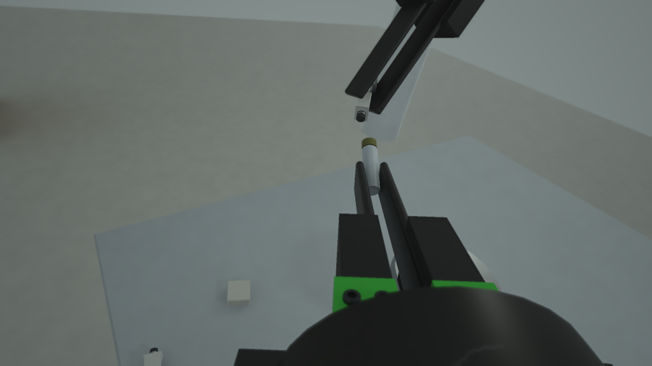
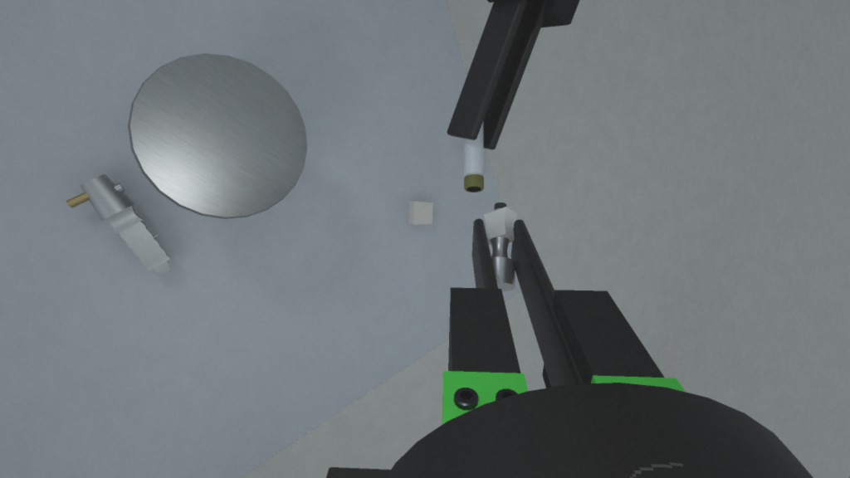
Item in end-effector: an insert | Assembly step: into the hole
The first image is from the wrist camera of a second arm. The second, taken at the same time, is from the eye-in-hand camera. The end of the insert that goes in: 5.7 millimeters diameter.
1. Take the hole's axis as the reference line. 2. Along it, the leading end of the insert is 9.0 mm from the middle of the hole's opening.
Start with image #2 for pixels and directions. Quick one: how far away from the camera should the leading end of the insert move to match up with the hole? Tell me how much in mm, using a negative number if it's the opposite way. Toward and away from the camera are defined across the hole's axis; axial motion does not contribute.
2
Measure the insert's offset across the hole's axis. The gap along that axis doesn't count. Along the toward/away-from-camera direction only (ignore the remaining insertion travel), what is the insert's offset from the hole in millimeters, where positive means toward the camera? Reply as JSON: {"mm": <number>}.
{"mm": 2}
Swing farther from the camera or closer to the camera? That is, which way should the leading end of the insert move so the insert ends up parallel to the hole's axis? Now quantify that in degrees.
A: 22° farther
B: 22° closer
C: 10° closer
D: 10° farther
C
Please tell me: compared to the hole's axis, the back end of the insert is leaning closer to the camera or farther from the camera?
Closer
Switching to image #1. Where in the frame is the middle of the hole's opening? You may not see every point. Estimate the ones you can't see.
(368,142)
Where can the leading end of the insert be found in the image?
(360,119)
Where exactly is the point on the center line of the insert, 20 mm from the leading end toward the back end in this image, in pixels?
(364,96)
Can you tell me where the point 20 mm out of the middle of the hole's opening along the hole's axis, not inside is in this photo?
(367,120)
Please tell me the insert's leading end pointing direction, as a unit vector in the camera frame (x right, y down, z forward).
[-0.19, 0.84, -0.51]
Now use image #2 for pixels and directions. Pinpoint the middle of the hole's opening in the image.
(474,189)
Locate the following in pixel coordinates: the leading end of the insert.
(500,205)
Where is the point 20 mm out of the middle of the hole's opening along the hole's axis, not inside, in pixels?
(474,229)
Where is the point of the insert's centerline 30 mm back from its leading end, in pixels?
(499,265)
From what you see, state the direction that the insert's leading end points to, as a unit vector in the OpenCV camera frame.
[0.09, -0.91, 0.41]
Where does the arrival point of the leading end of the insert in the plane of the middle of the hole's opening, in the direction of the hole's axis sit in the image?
(500,186)
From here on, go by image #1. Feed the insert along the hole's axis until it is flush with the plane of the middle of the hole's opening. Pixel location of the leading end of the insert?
(360,129)
